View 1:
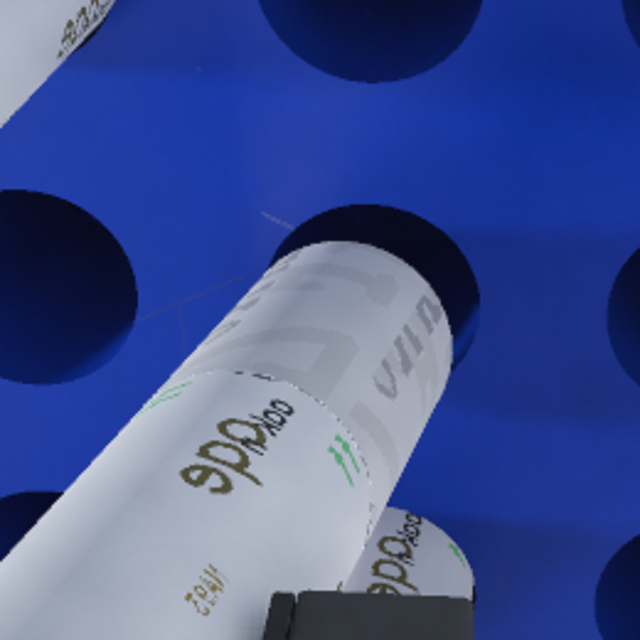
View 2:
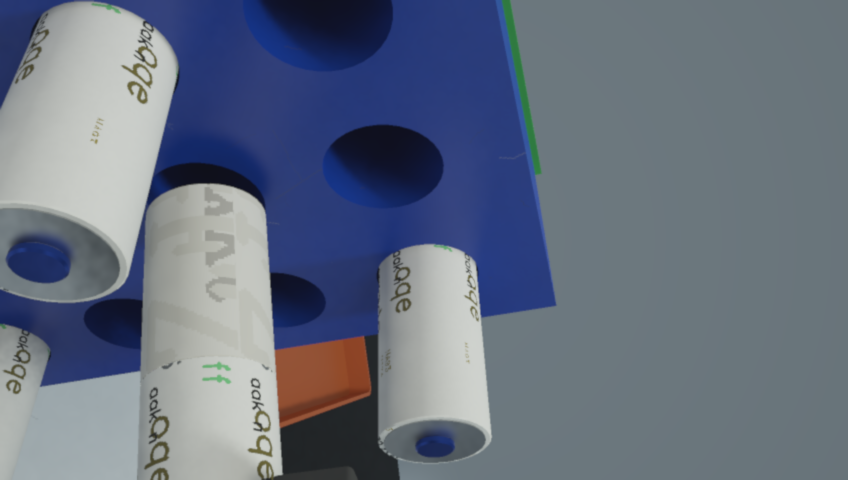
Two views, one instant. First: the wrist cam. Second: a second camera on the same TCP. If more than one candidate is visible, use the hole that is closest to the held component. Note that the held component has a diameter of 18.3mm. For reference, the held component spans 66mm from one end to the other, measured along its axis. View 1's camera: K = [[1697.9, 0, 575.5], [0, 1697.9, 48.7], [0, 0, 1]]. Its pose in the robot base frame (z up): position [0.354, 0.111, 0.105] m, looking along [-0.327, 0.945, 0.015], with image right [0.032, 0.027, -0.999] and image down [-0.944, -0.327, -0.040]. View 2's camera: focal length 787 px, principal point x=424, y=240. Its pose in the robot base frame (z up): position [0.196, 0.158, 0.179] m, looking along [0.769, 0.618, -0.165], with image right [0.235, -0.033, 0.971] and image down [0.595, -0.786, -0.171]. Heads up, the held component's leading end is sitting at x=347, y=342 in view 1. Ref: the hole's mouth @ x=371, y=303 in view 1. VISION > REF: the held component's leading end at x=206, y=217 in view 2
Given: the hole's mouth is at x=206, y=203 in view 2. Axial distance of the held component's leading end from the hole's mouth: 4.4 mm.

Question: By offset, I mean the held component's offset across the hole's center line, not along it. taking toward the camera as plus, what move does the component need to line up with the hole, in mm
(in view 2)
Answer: -2 mm
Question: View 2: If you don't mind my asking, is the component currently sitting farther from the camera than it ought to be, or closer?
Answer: closer
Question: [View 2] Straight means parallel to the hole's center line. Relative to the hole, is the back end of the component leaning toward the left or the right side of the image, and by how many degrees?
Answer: Toward the right side, 9 degrees
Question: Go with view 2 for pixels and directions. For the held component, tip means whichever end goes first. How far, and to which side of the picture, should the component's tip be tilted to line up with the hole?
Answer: 9° to the right
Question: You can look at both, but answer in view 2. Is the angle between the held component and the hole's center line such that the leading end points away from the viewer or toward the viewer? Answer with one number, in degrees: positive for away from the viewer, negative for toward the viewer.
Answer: -3
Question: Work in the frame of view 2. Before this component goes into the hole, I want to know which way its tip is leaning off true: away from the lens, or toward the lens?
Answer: Toward the lens
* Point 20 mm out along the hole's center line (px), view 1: x=334, y=426
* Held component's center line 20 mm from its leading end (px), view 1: x=279, y=441
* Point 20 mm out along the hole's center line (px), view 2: x=187, y=304
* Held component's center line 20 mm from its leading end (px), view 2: x=208, y=329
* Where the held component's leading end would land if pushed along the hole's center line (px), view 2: x=210, y=196
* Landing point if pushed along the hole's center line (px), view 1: x=355, y=317
